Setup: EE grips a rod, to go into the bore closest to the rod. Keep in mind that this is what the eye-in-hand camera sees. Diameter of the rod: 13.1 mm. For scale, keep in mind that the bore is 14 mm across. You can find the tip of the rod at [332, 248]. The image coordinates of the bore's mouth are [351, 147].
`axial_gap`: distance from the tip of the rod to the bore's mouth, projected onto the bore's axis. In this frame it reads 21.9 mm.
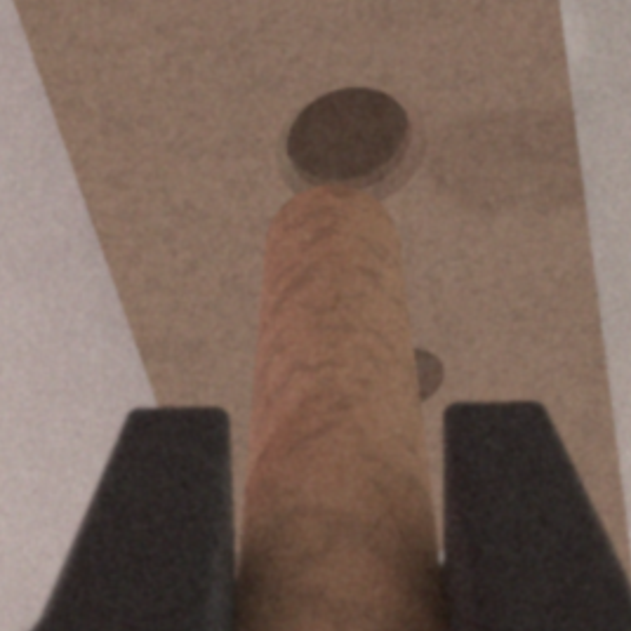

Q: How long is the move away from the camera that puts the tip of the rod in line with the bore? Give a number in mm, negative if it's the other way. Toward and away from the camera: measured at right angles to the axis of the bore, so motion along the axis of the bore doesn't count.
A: 5.3
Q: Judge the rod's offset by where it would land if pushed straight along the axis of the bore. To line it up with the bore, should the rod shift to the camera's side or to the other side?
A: the other side
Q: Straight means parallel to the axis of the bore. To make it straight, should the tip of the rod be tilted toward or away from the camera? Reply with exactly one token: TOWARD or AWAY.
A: TOWARD
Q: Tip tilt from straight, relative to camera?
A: 19° away from the camera.
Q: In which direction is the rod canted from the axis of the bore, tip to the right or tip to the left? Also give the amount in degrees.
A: 5° right
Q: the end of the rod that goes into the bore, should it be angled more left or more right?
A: left
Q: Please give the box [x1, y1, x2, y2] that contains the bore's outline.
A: [289, 94, 414, 199]
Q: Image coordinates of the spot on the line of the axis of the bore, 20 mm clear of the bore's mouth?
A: [390, 261]
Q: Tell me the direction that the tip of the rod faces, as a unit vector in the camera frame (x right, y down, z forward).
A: [0.03, -0.30, 0.95]
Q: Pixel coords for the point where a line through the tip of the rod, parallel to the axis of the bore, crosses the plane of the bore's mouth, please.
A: [295, 123]
